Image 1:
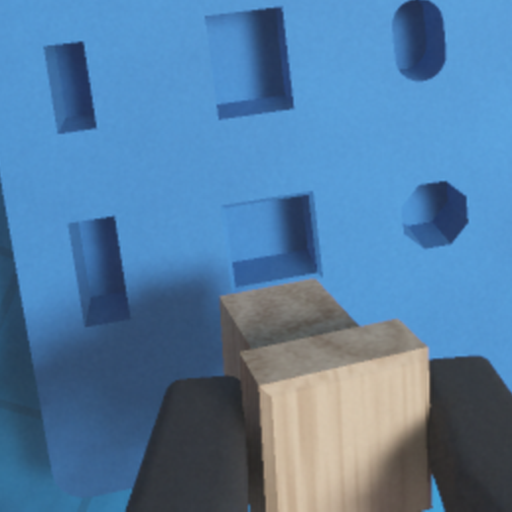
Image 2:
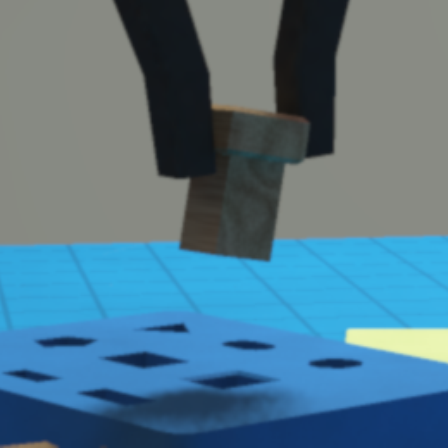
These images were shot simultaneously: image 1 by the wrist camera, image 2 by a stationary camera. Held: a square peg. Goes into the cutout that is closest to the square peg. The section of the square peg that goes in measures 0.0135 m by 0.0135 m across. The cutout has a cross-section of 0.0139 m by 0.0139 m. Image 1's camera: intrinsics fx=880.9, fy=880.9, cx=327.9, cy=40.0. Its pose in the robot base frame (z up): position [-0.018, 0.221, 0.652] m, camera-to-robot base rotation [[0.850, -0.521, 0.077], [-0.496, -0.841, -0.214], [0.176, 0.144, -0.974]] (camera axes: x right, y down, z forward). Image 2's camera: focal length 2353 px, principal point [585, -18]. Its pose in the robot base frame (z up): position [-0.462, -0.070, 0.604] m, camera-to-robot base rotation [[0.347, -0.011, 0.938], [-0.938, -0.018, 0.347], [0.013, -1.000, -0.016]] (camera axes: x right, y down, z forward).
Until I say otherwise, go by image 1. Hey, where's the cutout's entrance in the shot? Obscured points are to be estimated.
[272, 242]

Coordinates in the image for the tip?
[270, 334]

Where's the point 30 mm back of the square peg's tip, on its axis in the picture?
[353, 454]

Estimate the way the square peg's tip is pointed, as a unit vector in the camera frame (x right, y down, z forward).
[-0.35, -0.11, 0.93]

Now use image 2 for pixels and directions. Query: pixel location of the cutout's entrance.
[230, 379]

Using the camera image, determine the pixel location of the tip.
[224, 255]

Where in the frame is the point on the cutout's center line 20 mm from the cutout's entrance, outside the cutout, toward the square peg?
[231, 282]

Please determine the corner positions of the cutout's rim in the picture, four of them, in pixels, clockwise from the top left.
[182, 378], [236, 370], [277, 380], [223, 388]

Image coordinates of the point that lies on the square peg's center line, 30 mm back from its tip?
[246, 110]

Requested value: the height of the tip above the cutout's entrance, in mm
26.1 mm

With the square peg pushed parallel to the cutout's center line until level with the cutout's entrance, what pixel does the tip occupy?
[223, 383]

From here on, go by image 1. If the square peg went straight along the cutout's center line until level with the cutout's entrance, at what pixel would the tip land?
[252, 260]

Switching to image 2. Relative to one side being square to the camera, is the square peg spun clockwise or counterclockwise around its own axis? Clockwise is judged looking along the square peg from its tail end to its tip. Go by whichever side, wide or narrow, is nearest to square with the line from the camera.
Counterclockwise

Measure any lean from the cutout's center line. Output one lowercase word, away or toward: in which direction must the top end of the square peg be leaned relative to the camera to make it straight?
toward

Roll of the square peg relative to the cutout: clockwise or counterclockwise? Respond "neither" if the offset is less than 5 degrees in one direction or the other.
neither

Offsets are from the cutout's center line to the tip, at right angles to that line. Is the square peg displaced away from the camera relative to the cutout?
No

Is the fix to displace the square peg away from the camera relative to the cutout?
Yes

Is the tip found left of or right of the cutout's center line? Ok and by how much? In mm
Left, 1.4 mm
